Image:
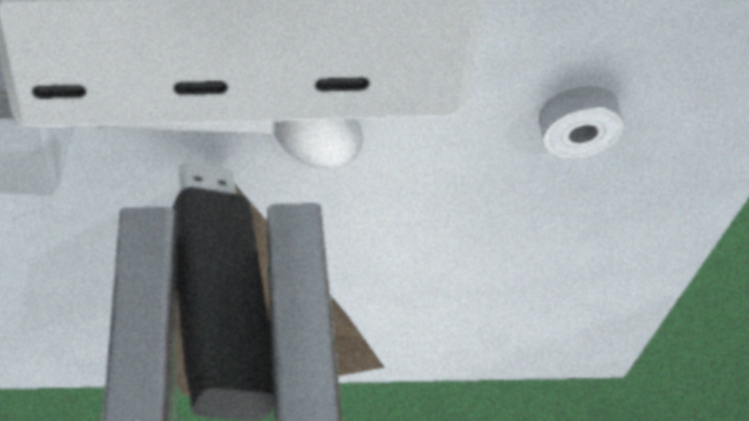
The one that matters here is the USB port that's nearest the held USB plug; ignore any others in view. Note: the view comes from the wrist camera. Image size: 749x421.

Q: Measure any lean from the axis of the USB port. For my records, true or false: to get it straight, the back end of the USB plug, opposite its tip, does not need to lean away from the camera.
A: True
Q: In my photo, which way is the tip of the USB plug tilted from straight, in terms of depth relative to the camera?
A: Toward the camera
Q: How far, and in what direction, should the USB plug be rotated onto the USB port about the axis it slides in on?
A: 19.8 degrees counterclockwise
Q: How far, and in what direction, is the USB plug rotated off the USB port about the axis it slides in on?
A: 19.8 degrees clockwise
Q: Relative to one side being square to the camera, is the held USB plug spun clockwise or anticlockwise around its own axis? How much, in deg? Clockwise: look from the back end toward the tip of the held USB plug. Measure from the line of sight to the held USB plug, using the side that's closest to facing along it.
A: Clockwise, 22.6 degrees
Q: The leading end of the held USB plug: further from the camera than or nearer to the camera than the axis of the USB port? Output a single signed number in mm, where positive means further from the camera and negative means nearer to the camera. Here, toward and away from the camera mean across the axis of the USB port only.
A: 2
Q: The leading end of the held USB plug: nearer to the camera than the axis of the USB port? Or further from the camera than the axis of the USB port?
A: Further
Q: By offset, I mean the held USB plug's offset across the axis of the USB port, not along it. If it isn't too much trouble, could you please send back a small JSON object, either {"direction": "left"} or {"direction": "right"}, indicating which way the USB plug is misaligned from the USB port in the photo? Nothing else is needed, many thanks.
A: {"direction": "right"}
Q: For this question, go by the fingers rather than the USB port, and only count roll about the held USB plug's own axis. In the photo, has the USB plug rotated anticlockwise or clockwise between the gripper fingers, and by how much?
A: It has rotated 19.9° clockwise between the fingers.
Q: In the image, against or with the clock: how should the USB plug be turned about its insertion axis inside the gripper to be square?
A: against the clock
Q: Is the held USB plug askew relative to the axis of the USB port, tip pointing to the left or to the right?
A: Left
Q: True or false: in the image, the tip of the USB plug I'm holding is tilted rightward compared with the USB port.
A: False
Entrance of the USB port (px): (200, 88)
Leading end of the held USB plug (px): (205, 170)
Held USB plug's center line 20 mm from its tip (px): (218, 276)
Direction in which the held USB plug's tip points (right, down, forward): [-0.11, -0.75, 0.66]
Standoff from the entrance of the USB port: 16 mm
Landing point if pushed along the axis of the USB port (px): (205, 99)
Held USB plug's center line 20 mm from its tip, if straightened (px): (204, 274)
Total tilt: 5.5 degrees
